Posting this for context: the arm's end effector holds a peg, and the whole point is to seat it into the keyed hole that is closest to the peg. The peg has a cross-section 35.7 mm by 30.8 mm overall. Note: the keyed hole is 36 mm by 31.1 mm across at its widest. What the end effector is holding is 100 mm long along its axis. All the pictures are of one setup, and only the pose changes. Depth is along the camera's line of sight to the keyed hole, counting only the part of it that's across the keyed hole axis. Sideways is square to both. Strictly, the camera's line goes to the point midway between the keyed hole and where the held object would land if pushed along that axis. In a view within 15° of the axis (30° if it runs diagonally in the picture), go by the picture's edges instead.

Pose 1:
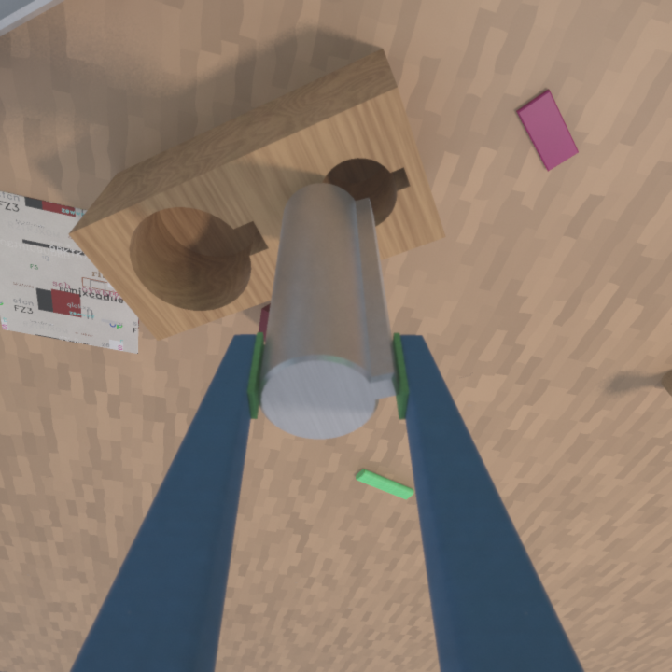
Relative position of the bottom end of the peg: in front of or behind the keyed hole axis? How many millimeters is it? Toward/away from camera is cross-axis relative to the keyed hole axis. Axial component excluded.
behind, 6.1 mm
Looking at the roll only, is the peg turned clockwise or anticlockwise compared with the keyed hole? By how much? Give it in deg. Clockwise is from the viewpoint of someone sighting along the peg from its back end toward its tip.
clockwise, 7°
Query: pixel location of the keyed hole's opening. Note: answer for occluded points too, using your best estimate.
(358, 196)
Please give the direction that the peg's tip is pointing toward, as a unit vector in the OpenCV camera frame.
[0.00, -0.64, 0.77]

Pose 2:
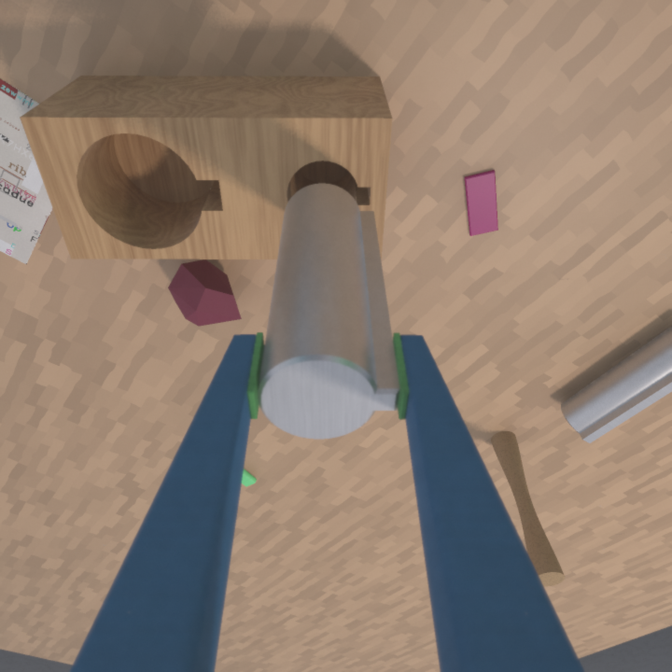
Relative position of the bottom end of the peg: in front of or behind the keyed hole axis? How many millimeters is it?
0.0 mm
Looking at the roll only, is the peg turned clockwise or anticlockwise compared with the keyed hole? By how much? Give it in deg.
0°
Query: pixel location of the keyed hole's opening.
(322, 196)
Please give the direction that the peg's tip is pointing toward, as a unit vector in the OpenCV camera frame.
[0.00, -0.64, 0.77]

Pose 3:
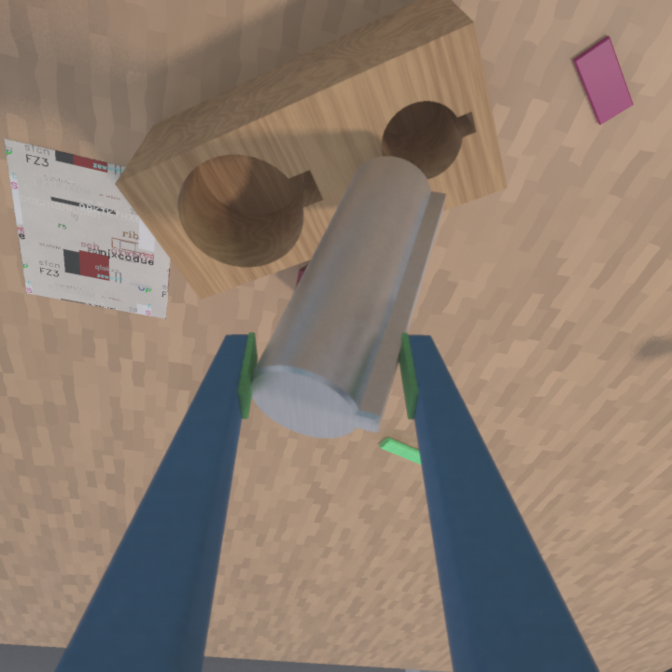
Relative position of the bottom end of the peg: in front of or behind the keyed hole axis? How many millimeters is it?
behind, 6.9 mm
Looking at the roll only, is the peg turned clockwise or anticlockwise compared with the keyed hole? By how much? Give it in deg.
clockwise, 23°
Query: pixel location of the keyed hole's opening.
(421, 143)
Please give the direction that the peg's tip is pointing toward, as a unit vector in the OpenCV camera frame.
[0.31, -0.73, 0.61]

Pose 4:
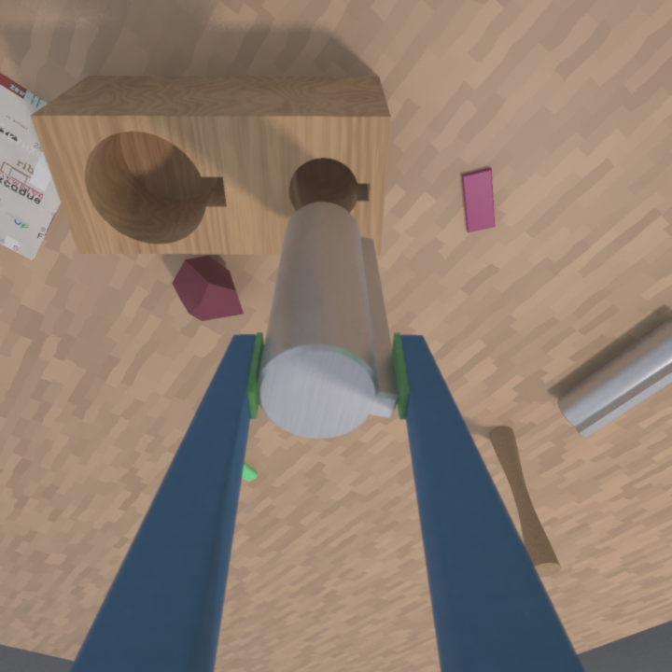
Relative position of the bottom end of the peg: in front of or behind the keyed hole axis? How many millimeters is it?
behind, 6.5 mm
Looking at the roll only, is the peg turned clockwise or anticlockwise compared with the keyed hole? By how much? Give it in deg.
clockwise, 11°
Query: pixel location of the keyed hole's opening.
(323, 192)
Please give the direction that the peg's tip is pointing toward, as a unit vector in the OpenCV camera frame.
[0.00, -0.56, 0.83]

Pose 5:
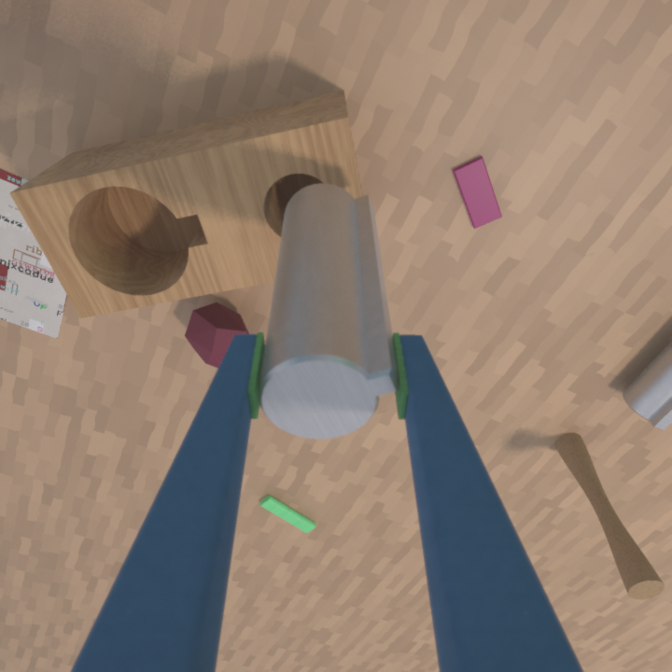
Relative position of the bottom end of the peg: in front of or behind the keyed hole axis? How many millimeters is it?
in front, 3.6 mm
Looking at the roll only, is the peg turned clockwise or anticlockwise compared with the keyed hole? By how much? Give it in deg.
anticlockwise, 9°
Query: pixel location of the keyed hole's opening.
(299, 209)
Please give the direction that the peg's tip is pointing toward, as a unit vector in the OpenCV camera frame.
[0.00, -0.64, 0.77]

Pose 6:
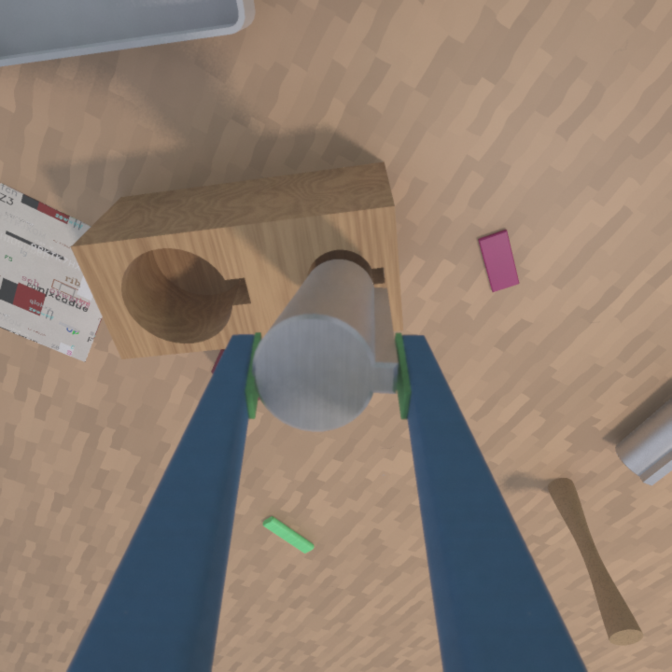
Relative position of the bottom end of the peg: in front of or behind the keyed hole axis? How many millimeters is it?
in front, 4.0 mm
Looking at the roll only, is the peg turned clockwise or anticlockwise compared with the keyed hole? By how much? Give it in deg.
clockwise, 8°
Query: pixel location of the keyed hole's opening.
(340, 280)
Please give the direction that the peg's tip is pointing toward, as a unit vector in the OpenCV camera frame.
[0.08, -0.27, 0.96]

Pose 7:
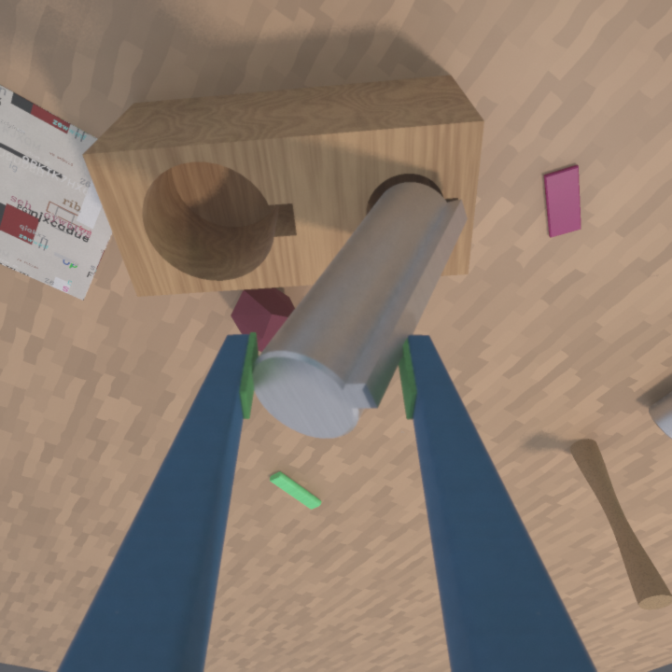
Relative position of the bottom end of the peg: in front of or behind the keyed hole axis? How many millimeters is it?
behind, 0.9 mm
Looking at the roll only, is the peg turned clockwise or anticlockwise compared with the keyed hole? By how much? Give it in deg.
anticlockwise, 20°
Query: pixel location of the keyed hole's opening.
(405, 211)
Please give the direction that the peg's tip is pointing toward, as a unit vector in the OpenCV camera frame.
[0.40, -0.62, 0.68]

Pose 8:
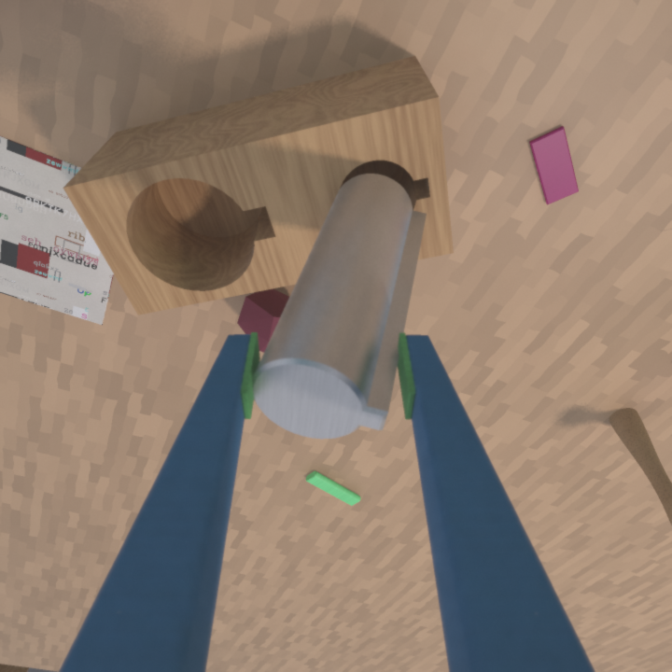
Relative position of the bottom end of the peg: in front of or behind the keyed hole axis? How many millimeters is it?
behind, 1.8 mm
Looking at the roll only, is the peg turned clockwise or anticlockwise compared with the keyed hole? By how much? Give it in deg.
clockwise, 20°
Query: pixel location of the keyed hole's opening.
(377, 198)
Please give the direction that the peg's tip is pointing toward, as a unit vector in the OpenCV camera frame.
[0.23, -0.67, 0.71]
